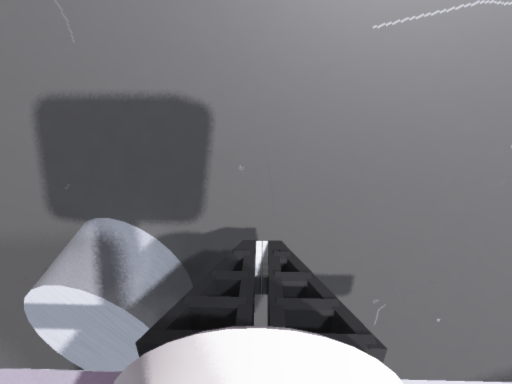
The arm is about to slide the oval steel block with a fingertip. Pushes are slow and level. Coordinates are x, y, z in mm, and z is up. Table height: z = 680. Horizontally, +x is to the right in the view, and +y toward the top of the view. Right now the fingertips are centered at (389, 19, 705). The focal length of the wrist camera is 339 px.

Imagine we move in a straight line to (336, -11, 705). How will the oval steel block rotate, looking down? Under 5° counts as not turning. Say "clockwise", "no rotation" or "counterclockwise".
no rotation
